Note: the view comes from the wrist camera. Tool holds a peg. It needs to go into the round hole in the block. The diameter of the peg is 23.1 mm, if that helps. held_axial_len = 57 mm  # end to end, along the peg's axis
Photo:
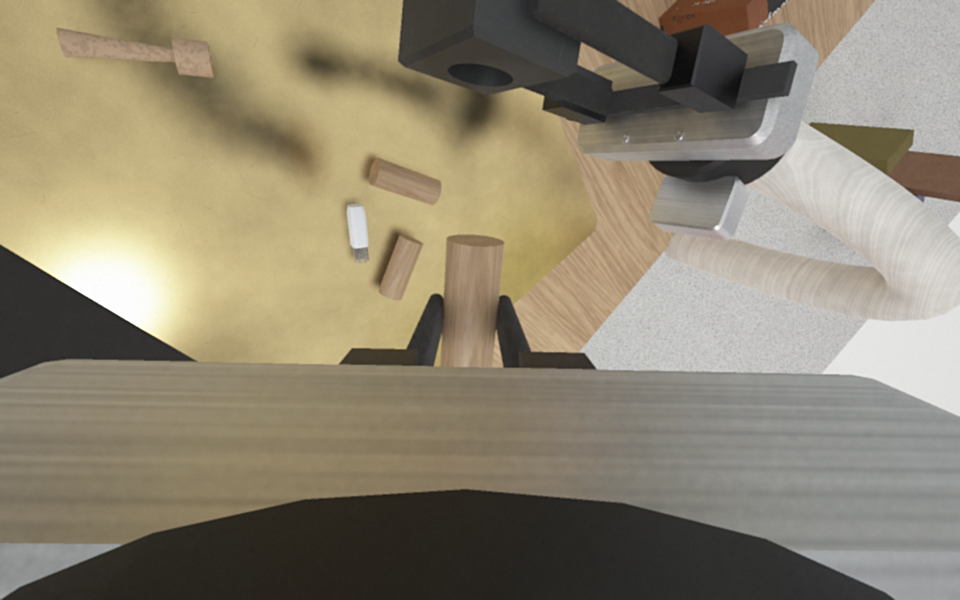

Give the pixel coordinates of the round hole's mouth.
[480, 75]
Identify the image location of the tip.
[475, 240]
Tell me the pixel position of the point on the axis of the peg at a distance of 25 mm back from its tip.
[471, 299]
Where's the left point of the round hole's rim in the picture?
[447, 70]
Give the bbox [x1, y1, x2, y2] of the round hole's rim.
[447, 63, 513, 86]
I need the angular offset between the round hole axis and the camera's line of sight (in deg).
74.1
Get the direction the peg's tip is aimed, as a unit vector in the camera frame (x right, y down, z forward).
[0.08, -0.94, -0.33]
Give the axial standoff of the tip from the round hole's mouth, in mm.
65.0
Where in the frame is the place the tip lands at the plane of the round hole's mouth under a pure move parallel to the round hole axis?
[499, 62]
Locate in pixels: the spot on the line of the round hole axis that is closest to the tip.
[460, 234]
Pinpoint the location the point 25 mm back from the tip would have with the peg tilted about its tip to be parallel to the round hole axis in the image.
[467, 300]
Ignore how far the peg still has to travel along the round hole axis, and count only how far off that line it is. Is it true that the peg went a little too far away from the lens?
No
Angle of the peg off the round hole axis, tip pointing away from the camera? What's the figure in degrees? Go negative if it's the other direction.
-7.1
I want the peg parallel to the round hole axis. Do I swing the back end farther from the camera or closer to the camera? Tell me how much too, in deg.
7.1° closer
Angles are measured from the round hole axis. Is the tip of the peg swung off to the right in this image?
No.
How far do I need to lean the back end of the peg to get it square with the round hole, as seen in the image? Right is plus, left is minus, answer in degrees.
-3.5°
